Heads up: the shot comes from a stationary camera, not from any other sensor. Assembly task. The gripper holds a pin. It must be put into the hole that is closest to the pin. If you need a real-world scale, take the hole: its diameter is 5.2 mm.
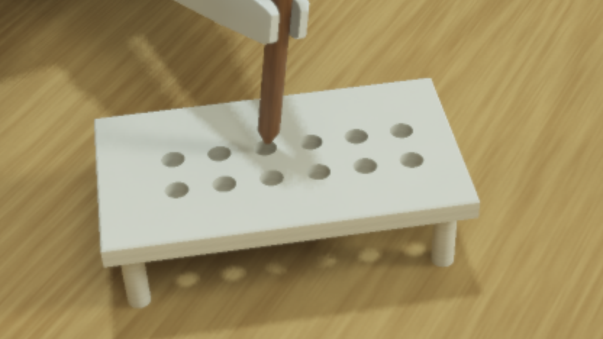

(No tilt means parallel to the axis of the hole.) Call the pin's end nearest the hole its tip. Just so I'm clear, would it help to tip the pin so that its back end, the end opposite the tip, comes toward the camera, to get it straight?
Yes
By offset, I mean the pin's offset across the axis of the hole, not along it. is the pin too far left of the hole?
no
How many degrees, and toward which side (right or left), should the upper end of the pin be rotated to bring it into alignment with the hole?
8° to the left
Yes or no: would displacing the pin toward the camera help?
No
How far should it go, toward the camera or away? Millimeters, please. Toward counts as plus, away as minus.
-1.1 mm
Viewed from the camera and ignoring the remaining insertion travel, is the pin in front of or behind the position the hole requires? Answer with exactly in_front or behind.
in_front
